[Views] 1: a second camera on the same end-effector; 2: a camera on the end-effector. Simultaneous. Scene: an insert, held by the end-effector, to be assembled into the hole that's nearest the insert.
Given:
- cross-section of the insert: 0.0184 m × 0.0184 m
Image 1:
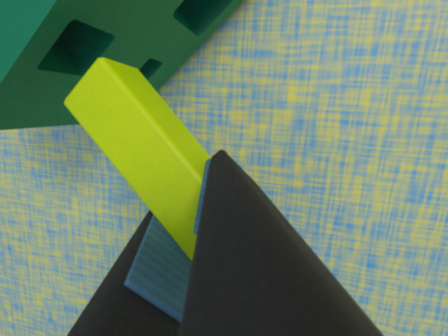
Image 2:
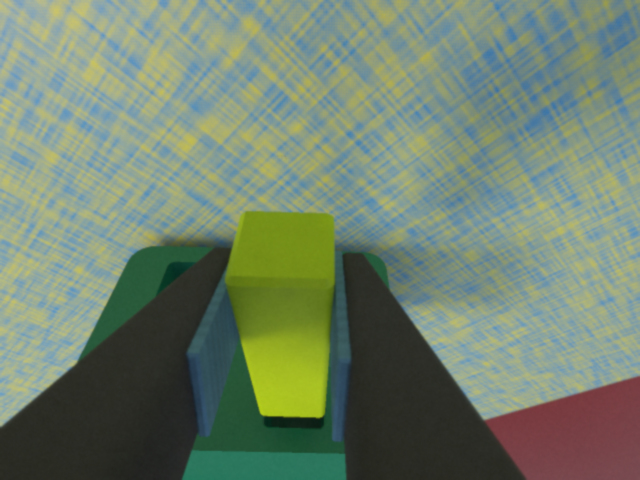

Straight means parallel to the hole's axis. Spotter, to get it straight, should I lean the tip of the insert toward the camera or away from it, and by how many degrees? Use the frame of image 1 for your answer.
Toward the camera, 2°
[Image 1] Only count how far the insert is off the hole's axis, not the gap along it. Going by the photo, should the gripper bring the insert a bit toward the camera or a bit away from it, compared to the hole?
A bit away from the camera, 2 mm.
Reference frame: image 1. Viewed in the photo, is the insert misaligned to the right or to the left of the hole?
Left
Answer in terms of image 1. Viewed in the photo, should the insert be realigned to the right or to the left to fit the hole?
Right
